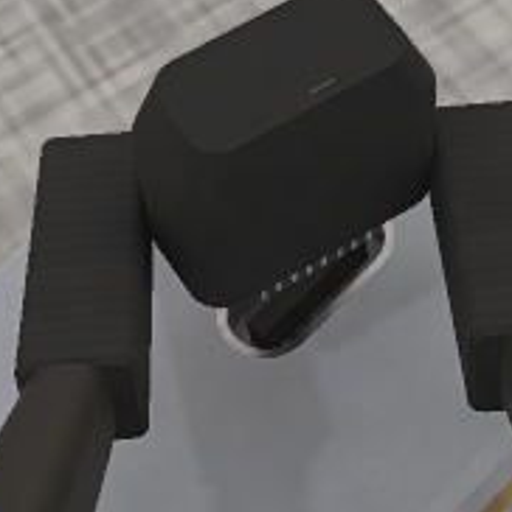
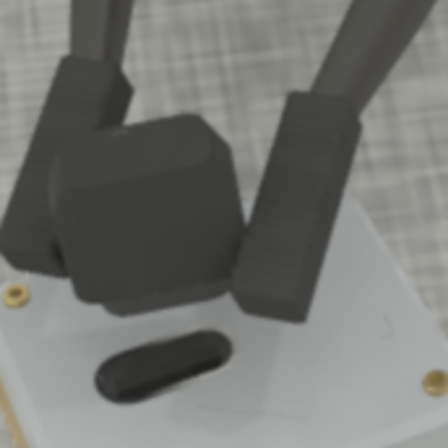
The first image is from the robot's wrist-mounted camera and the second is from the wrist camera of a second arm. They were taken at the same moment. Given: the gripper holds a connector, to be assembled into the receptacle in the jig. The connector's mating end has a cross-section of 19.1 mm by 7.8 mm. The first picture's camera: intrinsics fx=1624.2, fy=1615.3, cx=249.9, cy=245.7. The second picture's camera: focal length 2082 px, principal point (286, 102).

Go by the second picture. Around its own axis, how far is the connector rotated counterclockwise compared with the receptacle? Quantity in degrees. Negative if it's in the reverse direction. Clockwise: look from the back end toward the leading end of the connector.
-13.8
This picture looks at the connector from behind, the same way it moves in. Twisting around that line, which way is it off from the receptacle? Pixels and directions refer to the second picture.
Clockwise.
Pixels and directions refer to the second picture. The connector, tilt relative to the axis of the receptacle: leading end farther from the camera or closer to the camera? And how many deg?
0.9° farther
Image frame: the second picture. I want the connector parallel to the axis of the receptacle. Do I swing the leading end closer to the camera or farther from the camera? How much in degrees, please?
0.9° closer
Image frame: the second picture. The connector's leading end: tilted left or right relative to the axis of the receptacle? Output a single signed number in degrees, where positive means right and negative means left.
+3.5
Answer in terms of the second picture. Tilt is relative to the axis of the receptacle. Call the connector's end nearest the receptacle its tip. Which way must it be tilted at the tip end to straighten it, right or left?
left
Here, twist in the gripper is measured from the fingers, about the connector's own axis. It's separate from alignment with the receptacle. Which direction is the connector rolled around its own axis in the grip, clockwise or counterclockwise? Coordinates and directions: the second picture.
counterclockwise
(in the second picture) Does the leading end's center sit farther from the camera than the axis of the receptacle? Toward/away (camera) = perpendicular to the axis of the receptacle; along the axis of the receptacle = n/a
yes
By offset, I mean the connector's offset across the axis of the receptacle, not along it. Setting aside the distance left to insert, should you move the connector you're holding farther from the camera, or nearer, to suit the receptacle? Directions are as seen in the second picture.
Nearer
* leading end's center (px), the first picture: (294, 241)
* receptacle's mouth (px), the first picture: (306, 274)
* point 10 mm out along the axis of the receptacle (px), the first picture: (297, 227)
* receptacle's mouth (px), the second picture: (167, 364)
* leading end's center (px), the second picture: (168, 289)
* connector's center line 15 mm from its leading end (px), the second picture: (150, 215)
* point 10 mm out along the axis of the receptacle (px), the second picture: (159, 316)
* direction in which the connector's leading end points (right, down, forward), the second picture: [0.12, 0.72, 0.68]
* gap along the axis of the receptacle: 12.7 mm
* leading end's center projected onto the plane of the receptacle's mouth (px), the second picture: (177, 349)
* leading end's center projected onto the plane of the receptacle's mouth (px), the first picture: (305, 300)
